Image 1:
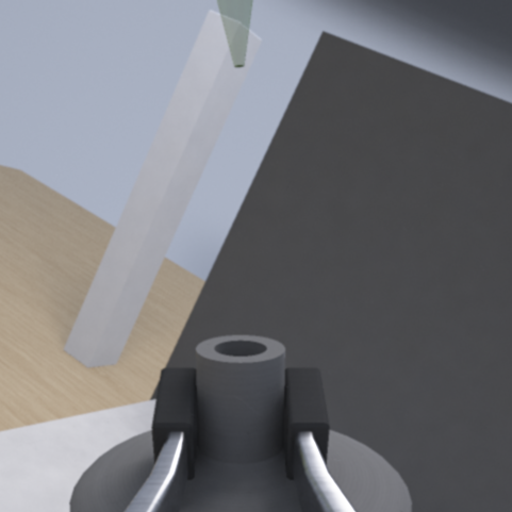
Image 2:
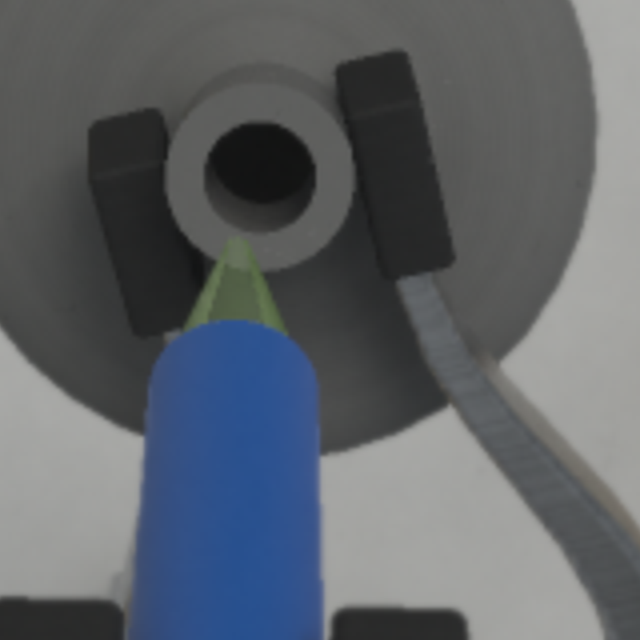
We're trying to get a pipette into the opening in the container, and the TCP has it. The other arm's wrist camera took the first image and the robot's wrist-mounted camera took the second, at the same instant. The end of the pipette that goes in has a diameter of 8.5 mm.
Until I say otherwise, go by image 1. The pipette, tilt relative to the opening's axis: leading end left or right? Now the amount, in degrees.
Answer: 4° right
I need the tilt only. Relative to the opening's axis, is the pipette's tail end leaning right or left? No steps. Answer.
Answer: Left
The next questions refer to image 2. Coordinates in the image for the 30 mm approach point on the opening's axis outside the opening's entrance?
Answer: (252, 233)
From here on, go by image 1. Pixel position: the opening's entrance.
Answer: (240, 348)
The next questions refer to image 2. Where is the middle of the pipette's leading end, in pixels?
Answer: (237, 248)
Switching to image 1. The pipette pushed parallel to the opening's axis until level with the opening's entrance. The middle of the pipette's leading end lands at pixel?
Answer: (239, 344)
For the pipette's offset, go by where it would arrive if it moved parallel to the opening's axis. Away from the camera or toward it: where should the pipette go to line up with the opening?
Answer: Toward it
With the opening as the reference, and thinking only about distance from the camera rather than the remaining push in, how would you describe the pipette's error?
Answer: Further from the camera than the target
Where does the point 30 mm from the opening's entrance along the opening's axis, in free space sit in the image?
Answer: (240, 177)
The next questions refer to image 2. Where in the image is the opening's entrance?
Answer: (259, 177)
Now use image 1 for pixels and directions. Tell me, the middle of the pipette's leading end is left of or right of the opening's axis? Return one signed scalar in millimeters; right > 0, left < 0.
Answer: 0
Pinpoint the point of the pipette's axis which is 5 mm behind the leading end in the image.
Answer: (237, 34)
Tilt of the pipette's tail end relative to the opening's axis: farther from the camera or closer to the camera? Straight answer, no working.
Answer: Closer
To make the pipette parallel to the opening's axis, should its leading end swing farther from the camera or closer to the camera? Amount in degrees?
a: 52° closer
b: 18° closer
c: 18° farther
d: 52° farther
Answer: b
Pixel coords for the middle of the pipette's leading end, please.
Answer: (239, 66)
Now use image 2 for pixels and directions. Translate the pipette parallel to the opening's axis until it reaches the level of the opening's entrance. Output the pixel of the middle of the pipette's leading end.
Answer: (251, 155)
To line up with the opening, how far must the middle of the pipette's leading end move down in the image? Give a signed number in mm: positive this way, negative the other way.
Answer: 2
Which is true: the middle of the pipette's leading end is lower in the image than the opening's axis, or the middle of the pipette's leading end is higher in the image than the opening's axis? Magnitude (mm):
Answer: 2 mm higher
